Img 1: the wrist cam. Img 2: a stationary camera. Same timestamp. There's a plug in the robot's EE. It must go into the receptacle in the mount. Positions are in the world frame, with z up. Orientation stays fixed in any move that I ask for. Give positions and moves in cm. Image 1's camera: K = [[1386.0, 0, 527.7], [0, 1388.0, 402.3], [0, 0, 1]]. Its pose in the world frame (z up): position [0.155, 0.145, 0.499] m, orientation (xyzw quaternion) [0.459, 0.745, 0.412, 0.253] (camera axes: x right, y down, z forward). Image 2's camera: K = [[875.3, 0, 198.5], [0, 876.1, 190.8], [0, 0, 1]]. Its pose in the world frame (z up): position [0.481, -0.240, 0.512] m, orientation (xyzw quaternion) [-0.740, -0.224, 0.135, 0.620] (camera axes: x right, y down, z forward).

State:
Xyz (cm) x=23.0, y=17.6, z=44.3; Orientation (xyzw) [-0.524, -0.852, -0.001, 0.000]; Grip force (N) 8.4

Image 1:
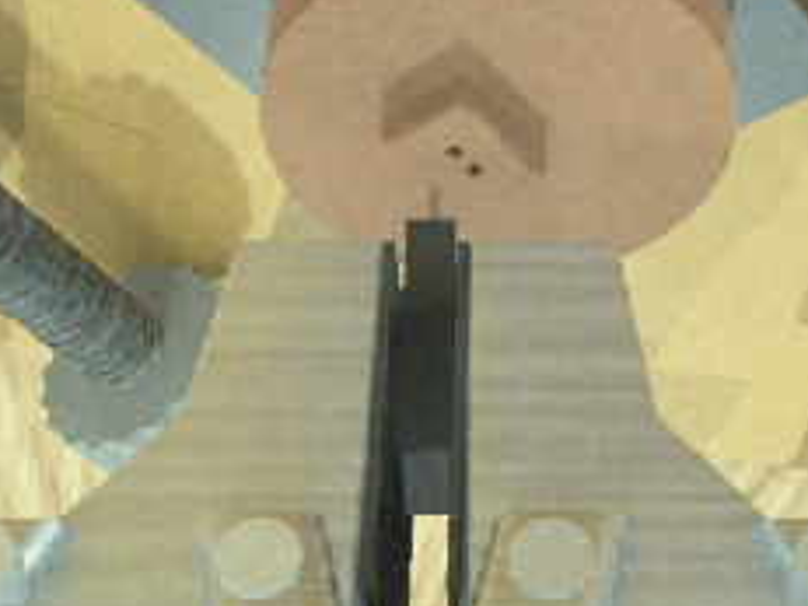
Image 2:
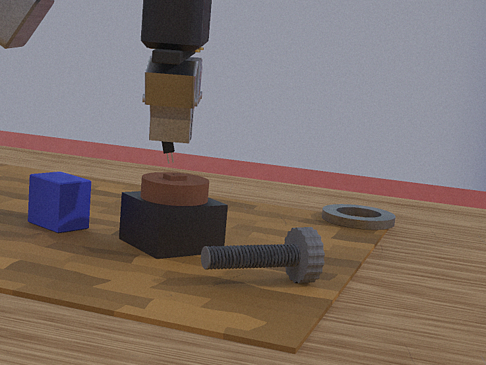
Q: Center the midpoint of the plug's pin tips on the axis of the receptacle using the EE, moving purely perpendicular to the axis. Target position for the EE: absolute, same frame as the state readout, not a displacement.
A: x=23.2, y=17.9, z=44.3

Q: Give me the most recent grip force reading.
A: 8.4 N
